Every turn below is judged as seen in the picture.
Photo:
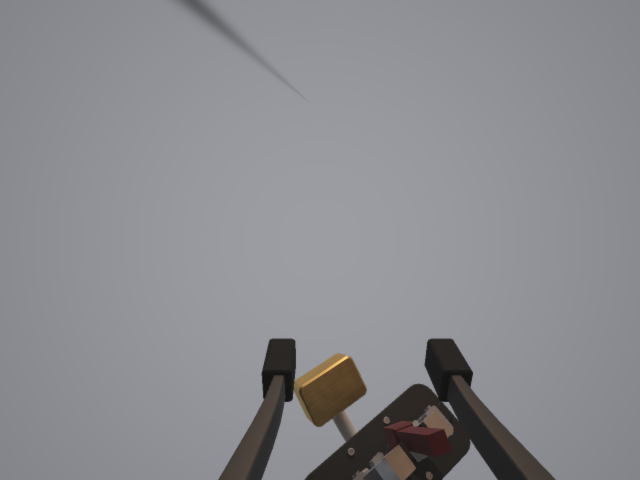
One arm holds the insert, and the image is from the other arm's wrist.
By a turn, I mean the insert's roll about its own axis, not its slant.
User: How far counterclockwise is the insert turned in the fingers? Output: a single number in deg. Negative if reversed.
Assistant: -19
